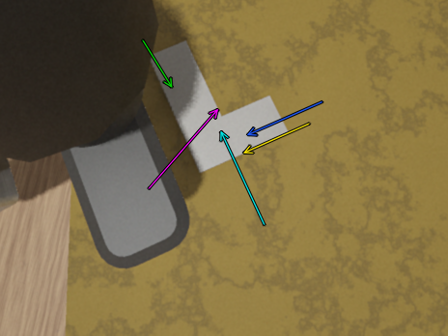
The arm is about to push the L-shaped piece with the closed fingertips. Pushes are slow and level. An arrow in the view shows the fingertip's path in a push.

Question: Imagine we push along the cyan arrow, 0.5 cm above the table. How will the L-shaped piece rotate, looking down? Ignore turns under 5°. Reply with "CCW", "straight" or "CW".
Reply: straight
